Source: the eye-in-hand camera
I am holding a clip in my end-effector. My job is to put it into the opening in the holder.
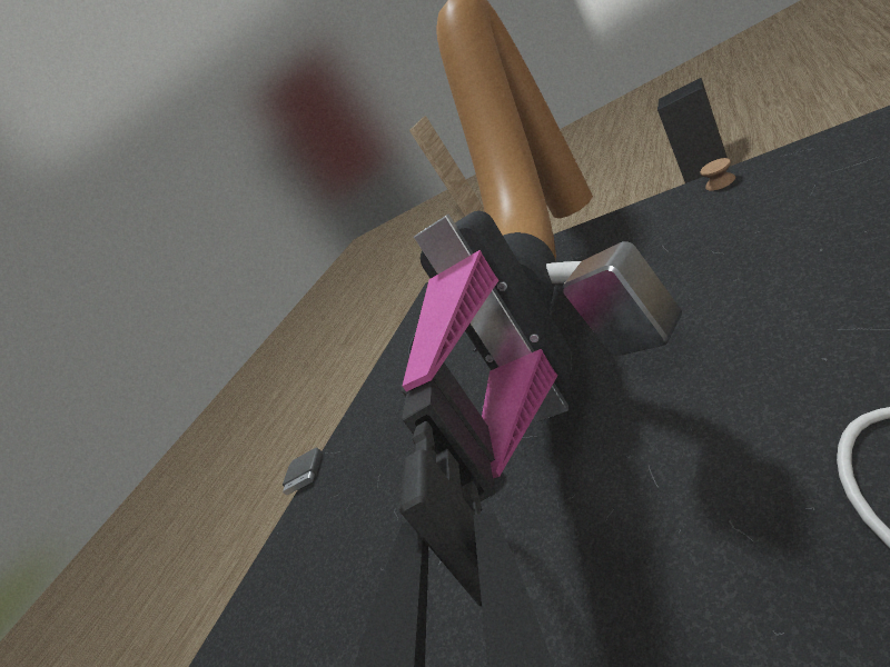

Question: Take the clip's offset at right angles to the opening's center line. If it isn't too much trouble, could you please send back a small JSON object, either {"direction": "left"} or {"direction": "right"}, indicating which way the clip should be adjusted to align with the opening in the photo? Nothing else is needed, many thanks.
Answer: {"direction": "right"}
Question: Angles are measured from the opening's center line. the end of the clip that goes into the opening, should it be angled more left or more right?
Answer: right
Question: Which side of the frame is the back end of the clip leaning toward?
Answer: Right
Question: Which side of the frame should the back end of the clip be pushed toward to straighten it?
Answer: Left
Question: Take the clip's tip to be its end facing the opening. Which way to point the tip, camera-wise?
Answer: Away from the camera.
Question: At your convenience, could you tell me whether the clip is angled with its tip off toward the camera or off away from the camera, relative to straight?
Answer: Toward
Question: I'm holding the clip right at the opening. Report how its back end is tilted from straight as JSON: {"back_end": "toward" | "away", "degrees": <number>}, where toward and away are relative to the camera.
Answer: {"back_end": "away", "degrees": 3}
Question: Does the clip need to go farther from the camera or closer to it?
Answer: Farther from the camera, by 2.8 mm.
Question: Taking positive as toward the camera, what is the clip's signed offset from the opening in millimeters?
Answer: +2.8 mm
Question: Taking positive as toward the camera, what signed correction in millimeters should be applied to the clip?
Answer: -2.8 mm
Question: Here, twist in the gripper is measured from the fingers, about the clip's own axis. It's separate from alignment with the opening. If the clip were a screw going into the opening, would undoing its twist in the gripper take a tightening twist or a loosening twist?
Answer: It would take a tightening twist of 26 degrees.
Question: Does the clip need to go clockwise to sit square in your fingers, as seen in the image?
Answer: Yes
